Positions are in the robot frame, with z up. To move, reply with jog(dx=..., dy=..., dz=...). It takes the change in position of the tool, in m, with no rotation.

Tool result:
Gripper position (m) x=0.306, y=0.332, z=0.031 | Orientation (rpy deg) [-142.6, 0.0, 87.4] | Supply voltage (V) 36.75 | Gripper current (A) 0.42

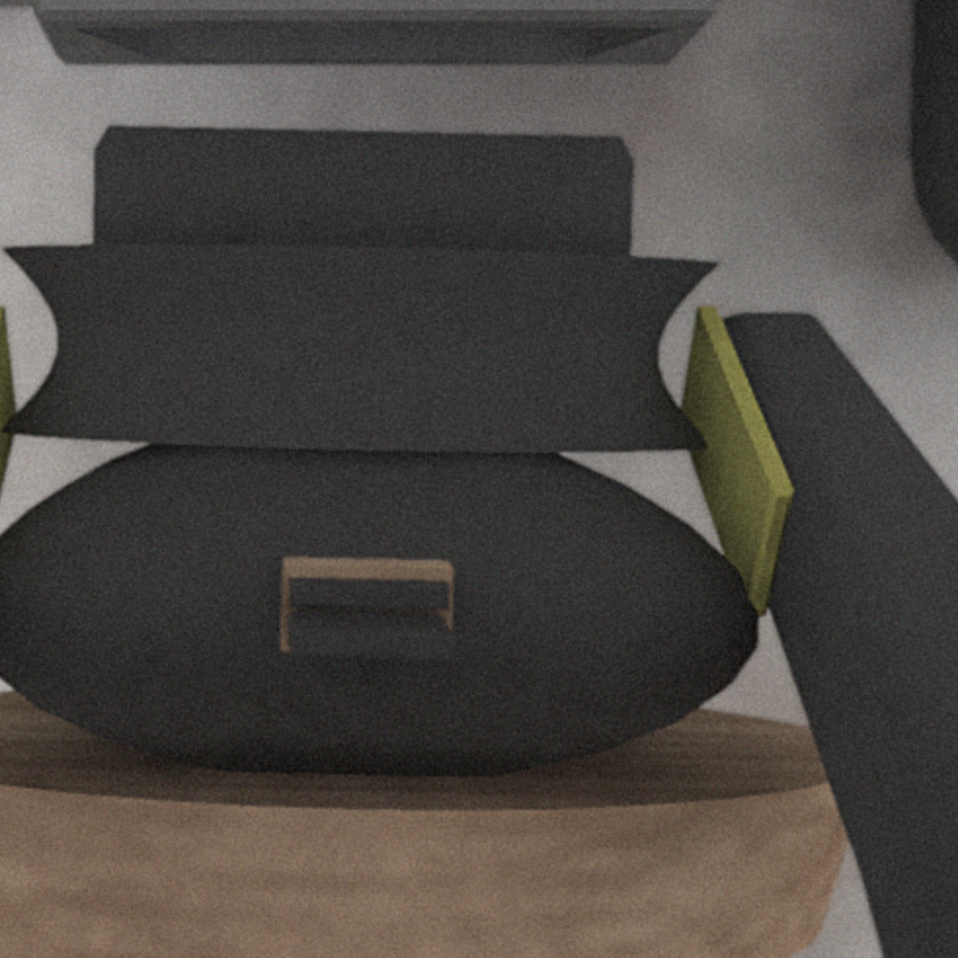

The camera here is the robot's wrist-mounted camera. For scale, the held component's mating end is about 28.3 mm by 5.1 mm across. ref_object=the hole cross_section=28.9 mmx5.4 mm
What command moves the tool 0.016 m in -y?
jog(dx=0.000, dy=-0.016, dz=0.000)
